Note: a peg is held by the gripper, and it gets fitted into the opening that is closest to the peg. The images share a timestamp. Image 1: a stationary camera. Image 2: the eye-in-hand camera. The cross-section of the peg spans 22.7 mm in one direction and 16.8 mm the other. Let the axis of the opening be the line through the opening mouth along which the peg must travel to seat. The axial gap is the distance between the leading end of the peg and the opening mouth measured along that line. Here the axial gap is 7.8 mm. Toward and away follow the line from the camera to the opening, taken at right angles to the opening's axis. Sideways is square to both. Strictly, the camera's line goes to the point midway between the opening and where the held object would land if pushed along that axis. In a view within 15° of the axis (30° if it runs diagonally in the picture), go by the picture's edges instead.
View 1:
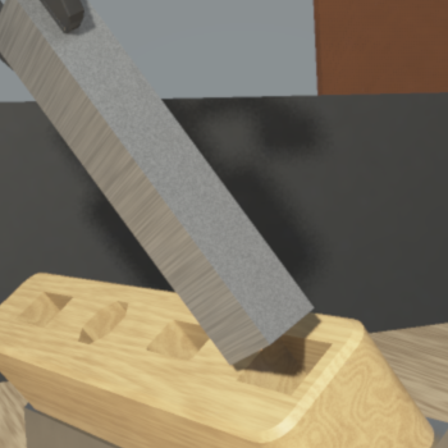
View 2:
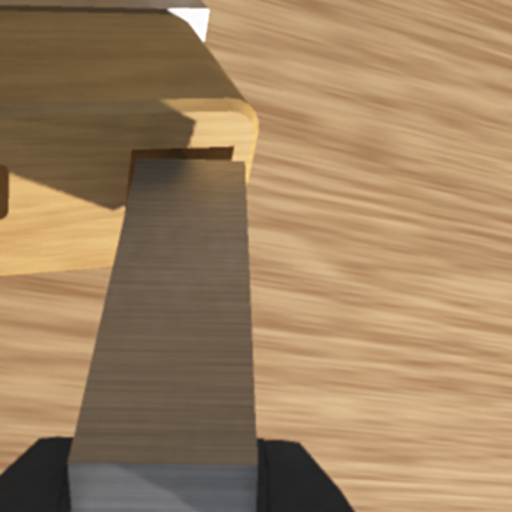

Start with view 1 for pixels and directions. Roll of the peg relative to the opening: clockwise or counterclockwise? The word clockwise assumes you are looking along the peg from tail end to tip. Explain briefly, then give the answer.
Across its tip, its midline runs from (249, 355) to (292, 319)
Matched to the opening, that would run from (247, 356) to (294, 319)
So it's rolled about 6° counterclockwise
Answer: counterclockwise
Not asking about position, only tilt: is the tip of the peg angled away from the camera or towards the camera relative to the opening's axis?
towards
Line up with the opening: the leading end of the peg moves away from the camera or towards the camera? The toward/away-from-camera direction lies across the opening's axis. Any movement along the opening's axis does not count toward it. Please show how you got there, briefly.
View 1: tip at (271, 337), opening at (283, 362)
View 2: tip at (191, 197), opening at (178, 183)
Let g be the gap along the axis, d the offset away from view 1's camera, and s the offset to the right in view 1
s ≈ 1.4 mm
In view 1 it looks 7.0 mm out along the axis: 0.85 g + 0.53 d = 7.0
In view 2 it looks 3.9 mm out along the axis: 0.62 g - 0.66 d - 0.42 s = 3.9
Solving: g = 7.9 mm, d = 0.6 mm
Answer: towards
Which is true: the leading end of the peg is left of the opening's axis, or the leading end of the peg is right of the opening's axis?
right
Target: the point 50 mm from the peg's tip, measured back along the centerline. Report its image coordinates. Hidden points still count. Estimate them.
(156, 180)
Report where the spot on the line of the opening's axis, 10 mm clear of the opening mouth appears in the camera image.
(263, 335)
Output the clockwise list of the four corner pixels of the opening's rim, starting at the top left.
(275, 332), (333, 343), (291, 395), (235, 380)
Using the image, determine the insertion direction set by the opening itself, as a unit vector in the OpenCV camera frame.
[0.53, 0.74, 0.41]
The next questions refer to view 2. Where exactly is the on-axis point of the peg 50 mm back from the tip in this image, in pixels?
(182, 305)
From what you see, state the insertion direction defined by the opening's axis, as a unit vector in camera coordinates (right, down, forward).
[-0.37, -0.70, 0.61]
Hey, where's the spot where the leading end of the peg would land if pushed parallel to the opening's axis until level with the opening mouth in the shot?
(179, 177)
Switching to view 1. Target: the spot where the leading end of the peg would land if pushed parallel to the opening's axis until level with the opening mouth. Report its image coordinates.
(286, 358)
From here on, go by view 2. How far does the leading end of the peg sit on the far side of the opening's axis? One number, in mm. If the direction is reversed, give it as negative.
-1.3
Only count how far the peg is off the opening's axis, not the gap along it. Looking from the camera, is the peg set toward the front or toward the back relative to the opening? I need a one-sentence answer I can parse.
It is set toward the front.
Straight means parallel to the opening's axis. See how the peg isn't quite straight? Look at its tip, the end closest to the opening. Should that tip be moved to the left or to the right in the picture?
Left
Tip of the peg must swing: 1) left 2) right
1
